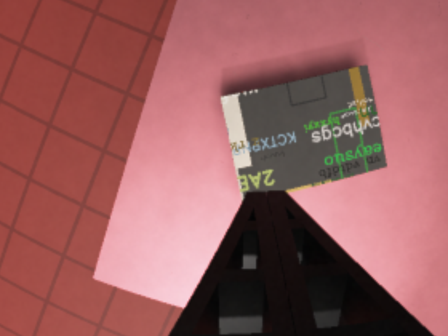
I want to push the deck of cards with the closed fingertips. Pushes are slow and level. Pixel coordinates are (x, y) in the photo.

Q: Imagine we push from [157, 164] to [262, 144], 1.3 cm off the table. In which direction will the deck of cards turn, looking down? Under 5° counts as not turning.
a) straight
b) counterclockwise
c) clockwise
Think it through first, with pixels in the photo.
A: In the photo, it goes mostly right.
The center of mass is at [304, 132].
The push's line passes through the center of mass.
Pushing right, through the center of mass, slides it with almost no turn.
Answer: a
